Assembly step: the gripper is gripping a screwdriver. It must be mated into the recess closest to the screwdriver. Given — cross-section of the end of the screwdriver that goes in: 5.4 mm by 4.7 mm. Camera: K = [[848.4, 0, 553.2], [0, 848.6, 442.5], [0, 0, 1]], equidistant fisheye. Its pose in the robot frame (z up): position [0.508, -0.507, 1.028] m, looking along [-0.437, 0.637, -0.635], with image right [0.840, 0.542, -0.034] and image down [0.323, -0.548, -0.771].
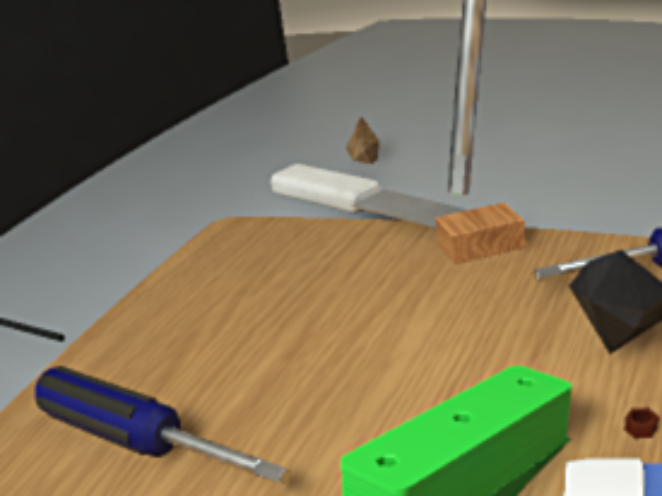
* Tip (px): (458, 193)
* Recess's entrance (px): (462, 417)
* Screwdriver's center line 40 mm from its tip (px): (472, 29)
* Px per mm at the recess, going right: 3.6
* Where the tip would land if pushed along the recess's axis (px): (449, 424)
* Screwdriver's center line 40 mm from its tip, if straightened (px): (468, 28)
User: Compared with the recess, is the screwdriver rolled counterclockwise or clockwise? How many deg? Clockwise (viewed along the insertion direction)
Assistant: Unclear from this view: somewhere between 26° clockwise and 25° counterclockwise. A closer look or another angle would help.
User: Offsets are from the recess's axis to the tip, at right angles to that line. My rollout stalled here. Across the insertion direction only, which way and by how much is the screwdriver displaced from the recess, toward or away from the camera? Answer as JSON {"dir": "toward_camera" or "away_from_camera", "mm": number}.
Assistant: {"dir": "toward_camera", "mm": 4.3}
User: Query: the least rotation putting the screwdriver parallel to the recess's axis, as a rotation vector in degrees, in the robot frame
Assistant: [1, -1, 0]
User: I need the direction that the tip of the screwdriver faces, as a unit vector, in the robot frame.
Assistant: [-0.01, -0.23, -0.97]
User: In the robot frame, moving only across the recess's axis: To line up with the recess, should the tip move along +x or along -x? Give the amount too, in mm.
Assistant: +x, 0.3 mm
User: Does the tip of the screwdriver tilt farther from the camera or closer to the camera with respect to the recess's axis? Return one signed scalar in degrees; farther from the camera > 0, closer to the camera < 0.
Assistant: 0
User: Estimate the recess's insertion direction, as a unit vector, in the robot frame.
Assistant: [0.00, -0.22, -0.98]
